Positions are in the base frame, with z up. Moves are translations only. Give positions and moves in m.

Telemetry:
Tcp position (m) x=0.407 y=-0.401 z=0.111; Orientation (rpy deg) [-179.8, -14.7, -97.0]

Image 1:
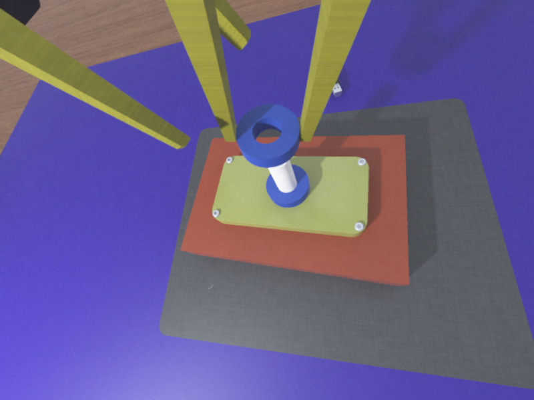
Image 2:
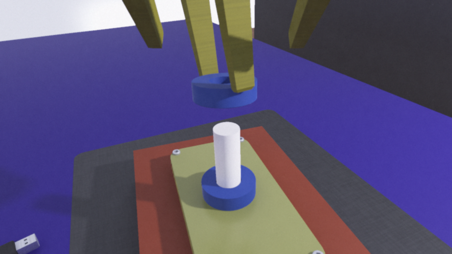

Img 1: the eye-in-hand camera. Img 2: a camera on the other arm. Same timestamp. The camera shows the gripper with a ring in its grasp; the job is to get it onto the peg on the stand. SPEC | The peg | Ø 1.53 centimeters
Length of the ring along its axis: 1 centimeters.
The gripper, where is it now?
x=0.407 y=-0.401 z=0.111
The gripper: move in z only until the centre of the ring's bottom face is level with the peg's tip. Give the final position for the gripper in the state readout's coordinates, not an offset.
x=0.407 y=-0.401 z=0.092
